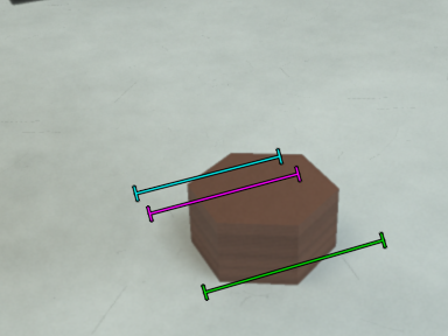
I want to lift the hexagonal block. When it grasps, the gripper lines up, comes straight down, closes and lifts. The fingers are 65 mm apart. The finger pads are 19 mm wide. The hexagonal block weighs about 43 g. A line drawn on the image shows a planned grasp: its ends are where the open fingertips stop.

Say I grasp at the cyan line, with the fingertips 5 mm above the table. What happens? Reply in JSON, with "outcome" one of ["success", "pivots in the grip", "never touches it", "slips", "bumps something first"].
{"outcome": "never touches it"}
